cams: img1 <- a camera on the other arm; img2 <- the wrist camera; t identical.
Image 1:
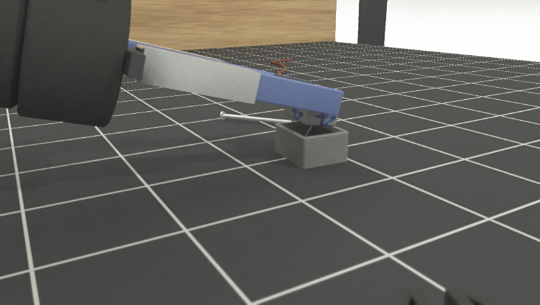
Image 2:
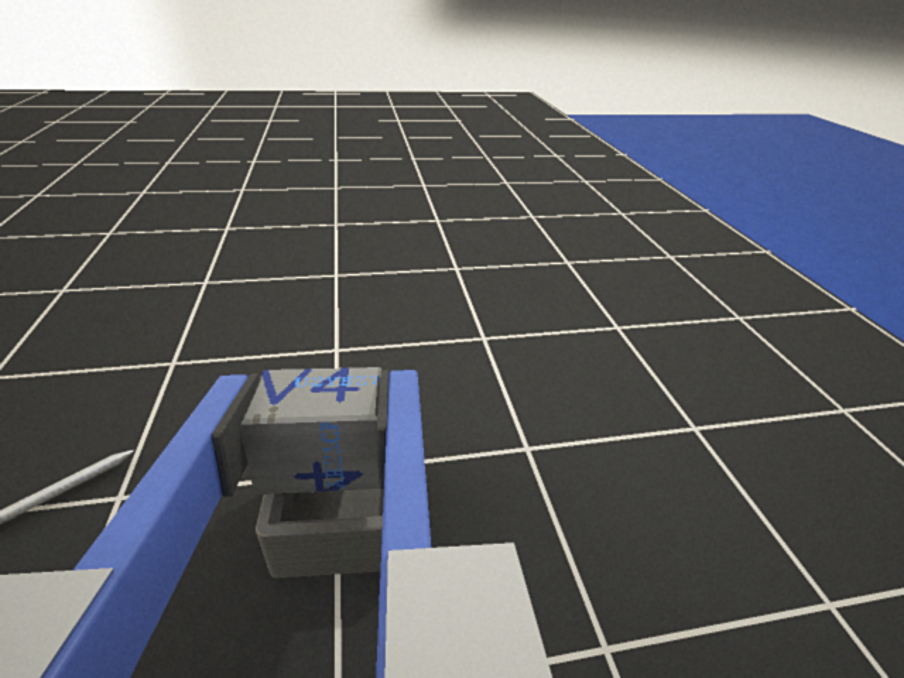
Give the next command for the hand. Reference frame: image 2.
Swing the held component's back end 2.0° left and 8.7° to the near side, pivoting on its leading end. Shift the held component 4.7 mm right and 2.7 mm to the near side. Then guide it straight in.
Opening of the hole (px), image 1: [310, 127]
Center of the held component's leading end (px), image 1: [308, 120]
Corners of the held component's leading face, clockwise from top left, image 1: [285, 115], [311, 116], [333, 126], [305, 125]
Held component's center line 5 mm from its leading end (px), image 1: [310, 112]
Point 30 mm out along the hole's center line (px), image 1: [311, 77]
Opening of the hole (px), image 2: [347, 474]
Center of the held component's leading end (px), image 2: [325, 462]
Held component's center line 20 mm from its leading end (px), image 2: [317, 394]
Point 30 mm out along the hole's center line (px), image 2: [334, 383]
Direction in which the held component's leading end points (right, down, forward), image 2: [-0.03, 0.88, 0.47]
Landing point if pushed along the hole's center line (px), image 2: [326, 470]
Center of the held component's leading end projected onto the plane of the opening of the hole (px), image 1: [308, 125]
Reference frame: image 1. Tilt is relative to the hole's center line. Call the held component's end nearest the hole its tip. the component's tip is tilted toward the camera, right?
yes
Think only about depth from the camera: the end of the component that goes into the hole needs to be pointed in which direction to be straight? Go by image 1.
Away from the camera
